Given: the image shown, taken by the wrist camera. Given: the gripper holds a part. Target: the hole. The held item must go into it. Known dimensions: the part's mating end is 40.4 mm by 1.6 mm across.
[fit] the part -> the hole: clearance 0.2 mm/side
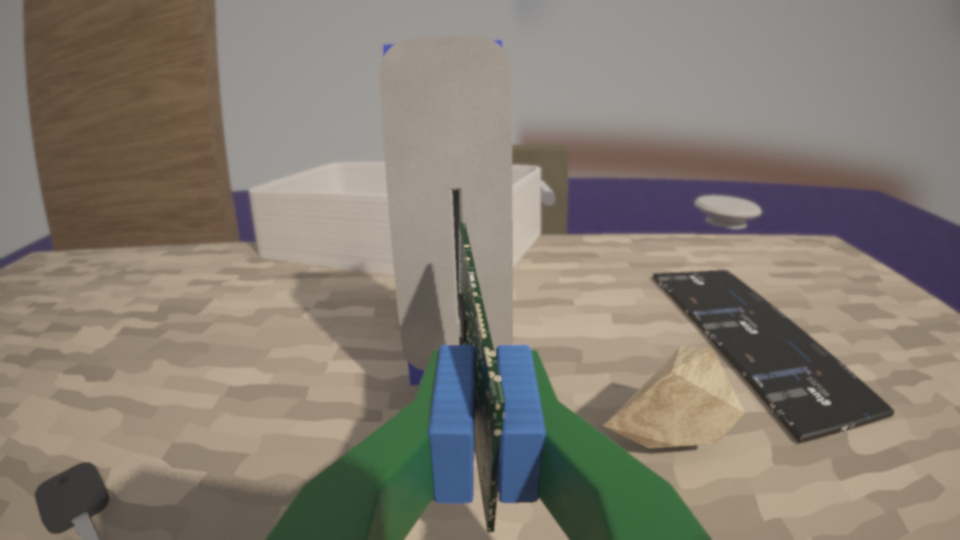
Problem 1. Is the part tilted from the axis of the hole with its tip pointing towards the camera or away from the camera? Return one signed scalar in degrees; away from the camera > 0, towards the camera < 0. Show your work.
If it were straight, the part would be seen about 24° from end-on
It's seen about 33° from end-on
Its back end leans 33 - 24 = 9° away from the camera, so its tip points towards the camera
Answer: -9
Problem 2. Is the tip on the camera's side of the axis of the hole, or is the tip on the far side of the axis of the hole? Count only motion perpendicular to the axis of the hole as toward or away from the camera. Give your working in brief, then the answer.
Tip at [462, 288], hole at [458, 259]
Gap along the axis ≈ 11.1 mm
Pushed straight in, it lands at [459, 274]
Its miss has a component of 15.0 px away from the camera
Scale that way ≈ 3.18 px/mm
Offset = 15.0 / 3.18 = 4.7 mm
Answer: Far side
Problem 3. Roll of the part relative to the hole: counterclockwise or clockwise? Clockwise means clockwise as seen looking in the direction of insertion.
Clockwise
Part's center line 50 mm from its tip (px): [485, 426]
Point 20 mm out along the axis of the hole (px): [463, 285]
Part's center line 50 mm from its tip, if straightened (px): [479, 395]
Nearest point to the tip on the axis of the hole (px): [461, 272]
